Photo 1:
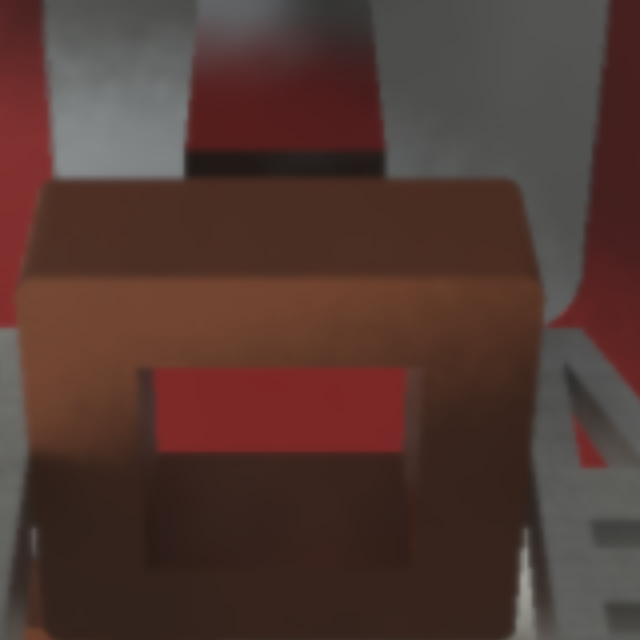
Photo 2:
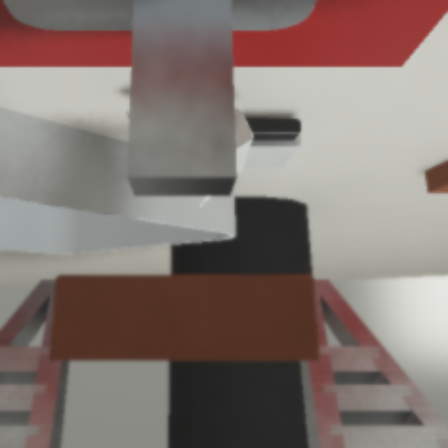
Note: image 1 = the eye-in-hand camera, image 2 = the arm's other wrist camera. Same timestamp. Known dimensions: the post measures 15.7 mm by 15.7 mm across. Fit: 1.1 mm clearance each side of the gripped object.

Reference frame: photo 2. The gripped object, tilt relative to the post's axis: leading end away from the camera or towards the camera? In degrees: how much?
0.2 degrees towards
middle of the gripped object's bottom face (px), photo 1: [280, 359]
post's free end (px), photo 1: [284, 230]
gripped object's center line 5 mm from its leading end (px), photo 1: [279, 417]
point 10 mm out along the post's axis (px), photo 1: [285, 327]
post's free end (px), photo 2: [182, 187]
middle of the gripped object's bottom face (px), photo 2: [184, 282]
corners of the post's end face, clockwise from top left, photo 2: [127, 177], [237, 177], [230, 196], [134, 196]
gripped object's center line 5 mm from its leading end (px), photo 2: [184, 320]
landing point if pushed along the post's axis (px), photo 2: [184, 187]
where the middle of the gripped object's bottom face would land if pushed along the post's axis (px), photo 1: [280, 227]

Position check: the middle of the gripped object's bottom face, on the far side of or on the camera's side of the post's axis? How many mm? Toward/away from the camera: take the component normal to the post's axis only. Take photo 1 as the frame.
0.3 mm to the camera's side
